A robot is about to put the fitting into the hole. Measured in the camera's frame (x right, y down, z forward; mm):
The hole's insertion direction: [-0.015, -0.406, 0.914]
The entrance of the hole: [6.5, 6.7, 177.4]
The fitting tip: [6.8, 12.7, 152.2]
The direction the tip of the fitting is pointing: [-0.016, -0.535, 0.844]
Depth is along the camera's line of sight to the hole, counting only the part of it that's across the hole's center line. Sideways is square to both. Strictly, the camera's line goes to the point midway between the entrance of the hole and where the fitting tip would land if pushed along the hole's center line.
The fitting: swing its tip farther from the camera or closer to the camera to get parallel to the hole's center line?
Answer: farther

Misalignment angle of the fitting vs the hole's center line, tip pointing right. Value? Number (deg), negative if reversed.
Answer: 1

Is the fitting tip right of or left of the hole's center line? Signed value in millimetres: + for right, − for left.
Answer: 0.5

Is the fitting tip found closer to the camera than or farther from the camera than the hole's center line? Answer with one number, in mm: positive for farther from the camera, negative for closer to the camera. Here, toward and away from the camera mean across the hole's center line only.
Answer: -4.7
